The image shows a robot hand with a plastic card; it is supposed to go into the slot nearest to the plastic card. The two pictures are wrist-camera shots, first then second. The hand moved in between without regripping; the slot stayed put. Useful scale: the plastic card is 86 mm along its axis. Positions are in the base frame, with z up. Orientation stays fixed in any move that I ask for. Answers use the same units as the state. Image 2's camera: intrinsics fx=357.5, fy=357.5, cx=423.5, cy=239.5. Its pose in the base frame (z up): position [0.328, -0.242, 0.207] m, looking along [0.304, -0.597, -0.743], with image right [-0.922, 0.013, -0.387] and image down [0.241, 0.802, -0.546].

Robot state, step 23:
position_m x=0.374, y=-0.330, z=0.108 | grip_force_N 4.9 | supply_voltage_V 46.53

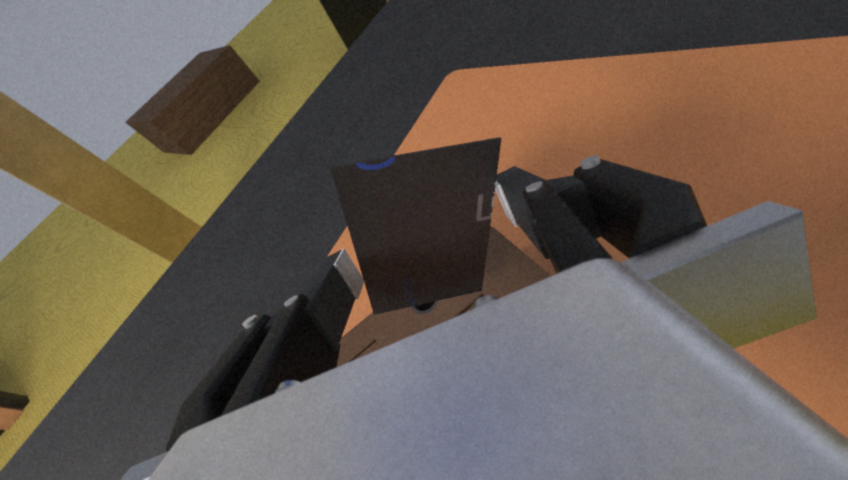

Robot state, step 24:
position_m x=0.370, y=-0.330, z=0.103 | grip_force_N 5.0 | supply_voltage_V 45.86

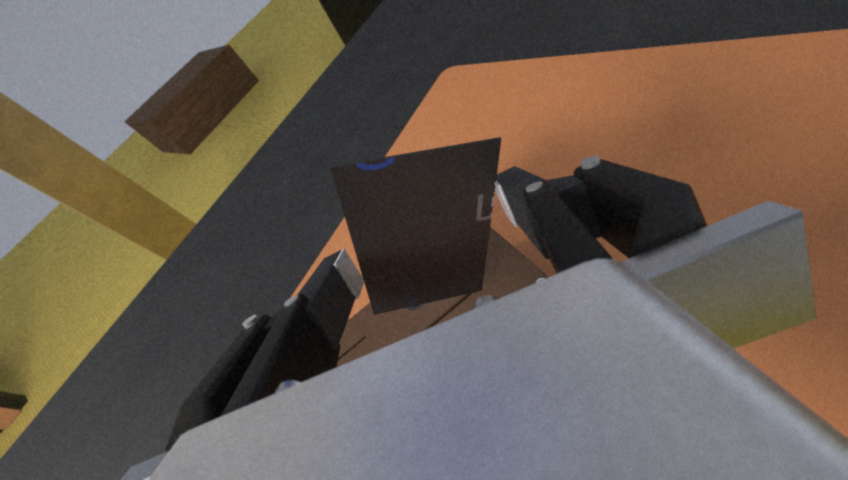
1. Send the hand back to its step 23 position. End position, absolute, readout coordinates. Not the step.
x=0.374, y=-0.330, z=0.108
